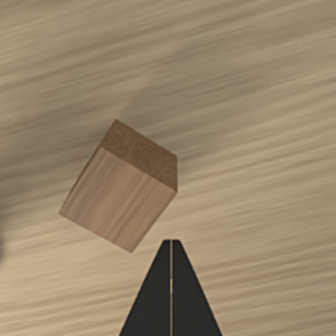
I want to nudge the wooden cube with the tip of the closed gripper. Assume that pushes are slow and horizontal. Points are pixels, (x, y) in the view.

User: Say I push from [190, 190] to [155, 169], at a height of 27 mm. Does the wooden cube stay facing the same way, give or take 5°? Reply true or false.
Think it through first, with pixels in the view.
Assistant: In the view, it goes mostly left.
The center of mass is at [123, 182].
The push's line passes above the center of mass.
Pushing left, above the center of mass, turns it counterclockwise.
Answer: false
